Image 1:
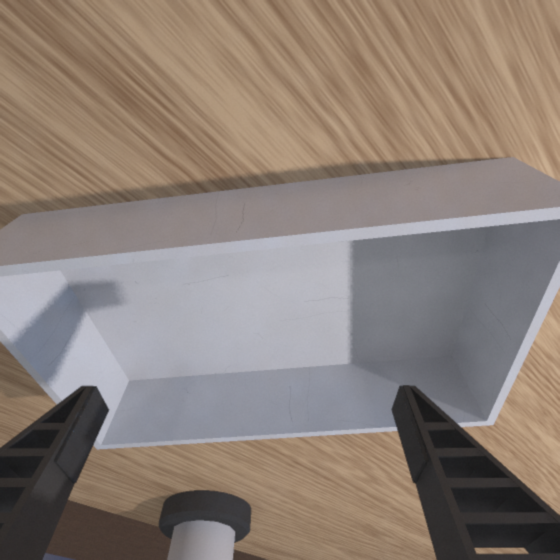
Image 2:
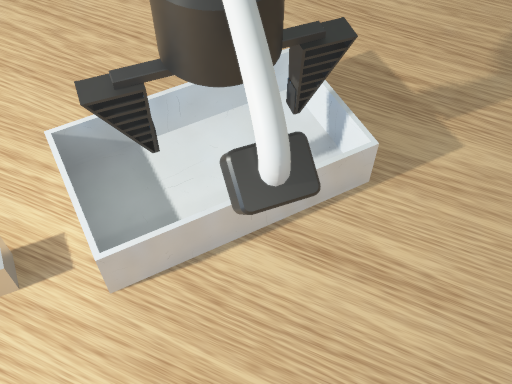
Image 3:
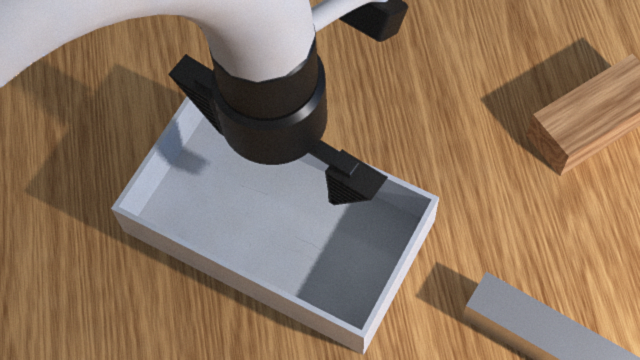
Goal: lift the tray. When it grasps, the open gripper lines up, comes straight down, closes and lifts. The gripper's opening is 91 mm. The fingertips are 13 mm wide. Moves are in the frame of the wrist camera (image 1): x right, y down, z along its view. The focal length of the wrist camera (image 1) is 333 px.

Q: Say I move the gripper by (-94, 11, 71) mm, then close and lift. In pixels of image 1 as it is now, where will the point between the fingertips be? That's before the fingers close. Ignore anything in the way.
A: (83, 371)

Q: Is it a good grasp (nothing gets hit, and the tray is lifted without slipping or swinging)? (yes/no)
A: yes
